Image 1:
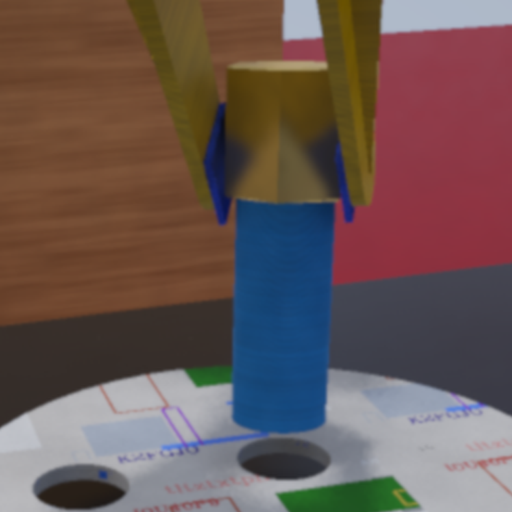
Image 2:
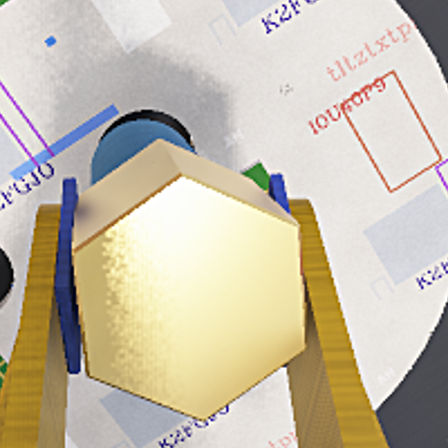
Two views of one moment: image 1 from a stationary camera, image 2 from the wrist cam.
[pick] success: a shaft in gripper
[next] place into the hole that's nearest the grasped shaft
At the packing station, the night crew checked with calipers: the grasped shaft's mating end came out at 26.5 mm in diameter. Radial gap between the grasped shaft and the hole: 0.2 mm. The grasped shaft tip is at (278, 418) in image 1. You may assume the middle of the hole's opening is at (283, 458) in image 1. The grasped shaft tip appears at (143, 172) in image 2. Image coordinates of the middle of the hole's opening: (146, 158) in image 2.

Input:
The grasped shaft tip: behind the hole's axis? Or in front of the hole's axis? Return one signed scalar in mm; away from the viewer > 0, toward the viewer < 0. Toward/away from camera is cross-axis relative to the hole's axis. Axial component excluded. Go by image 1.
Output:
1
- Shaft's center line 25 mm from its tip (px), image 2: (151, 192)
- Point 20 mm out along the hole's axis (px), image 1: (286, 394)

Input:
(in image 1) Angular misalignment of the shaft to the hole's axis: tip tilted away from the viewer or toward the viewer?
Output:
Toward

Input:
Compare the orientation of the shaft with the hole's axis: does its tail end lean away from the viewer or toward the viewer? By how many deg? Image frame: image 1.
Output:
7° away
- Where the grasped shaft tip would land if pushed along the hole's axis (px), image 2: (138, 158)
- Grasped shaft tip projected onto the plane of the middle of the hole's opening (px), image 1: (277, 457)
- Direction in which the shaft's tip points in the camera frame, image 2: [-0.09, -0.15, 0.98]

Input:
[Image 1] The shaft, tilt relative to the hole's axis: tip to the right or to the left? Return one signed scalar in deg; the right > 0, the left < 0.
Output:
0
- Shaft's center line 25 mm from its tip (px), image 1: (281, 331)
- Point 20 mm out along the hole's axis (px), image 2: (154, 182)
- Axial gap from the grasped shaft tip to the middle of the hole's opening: 12 mm

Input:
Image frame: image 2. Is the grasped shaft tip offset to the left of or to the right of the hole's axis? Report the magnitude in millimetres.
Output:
2 mm left

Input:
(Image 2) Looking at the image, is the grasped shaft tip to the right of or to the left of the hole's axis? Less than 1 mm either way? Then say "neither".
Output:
Left

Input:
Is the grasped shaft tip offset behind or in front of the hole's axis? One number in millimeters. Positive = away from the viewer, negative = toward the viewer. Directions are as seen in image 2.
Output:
-1
